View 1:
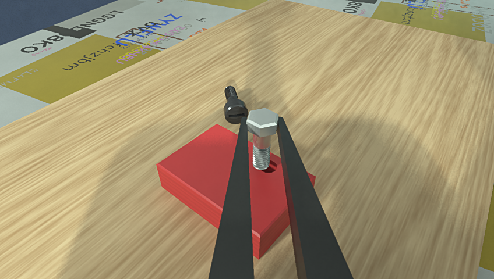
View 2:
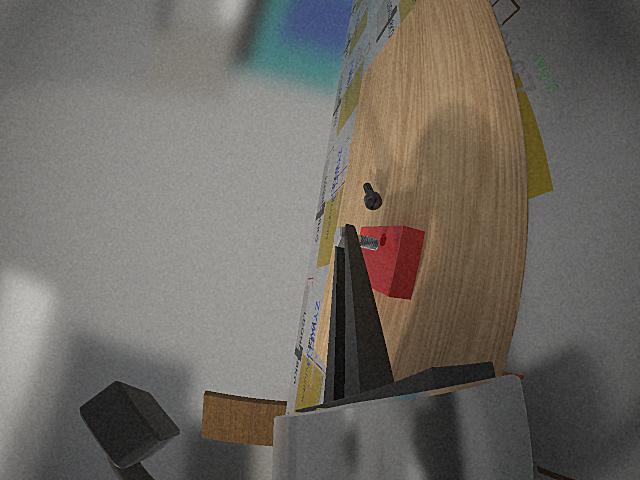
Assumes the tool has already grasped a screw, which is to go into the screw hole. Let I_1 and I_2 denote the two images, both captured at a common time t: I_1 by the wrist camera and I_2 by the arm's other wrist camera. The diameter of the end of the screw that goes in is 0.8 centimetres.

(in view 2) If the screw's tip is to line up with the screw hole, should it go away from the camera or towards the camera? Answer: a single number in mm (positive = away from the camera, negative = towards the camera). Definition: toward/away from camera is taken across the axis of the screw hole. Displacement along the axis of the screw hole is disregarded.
-1
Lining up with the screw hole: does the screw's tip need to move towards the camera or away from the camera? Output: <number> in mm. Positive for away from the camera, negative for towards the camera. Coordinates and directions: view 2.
-1
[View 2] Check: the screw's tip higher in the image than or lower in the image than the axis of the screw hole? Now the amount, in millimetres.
4 mm lower
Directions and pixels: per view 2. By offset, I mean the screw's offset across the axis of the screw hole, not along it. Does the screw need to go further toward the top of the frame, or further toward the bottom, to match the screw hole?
Further toward the top
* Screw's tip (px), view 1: (260, 164)
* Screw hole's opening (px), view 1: (268, 166)
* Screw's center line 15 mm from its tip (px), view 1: (261, 140)
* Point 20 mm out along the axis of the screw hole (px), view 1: (269, 134)
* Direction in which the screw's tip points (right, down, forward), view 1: [0.00, 0.77, 0.64]
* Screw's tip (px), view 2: (376, 244)
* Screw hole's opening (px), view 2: (383, 240)
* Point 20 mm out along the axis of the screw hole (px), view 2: (355, 233)
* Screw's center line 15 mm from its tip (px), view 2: (355, 240)
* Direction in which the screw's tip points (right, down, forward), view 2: [0.95, 0.20, 0.24]
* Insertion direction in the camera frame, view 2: [0.95, 0.20, 0.24]
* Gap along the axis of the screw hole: 3 mm
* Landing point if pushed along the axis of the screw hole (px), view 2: (381, 245)
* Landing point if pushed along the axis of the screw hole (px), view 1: (260, 169)
